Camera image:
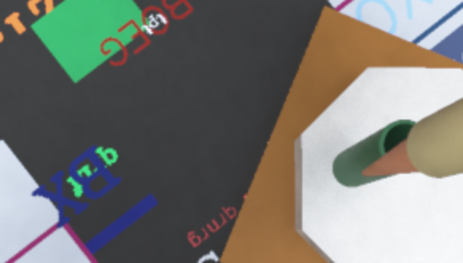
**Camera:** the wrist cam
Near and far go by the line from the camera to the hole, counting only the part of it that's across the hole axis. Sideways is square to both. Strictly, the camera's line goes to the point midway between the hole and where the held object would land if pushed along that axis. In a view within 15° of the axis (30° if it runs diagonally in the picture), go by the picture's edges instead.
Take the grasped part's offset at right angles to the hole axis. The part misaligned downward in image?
Yes
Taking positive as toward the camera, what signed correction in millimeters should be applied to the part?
-16.0 mm
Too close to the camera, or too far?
Too close.
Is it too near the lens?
Yes
